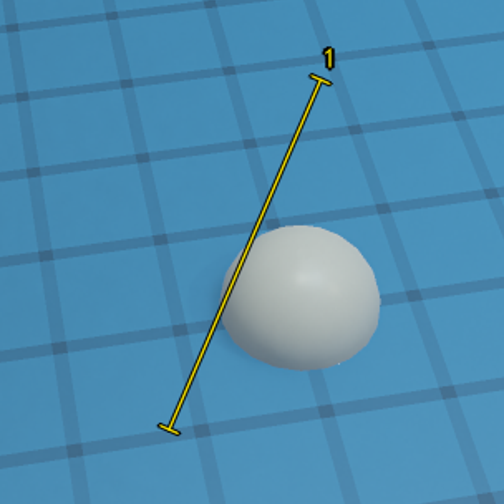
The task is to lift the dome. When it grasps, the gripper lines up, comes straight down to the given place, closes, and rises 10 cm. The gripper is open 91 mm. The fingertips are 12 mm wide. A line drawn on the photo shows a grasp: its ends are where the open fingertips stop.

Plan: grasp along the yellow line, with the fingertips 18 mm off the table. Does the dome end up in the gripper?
No.
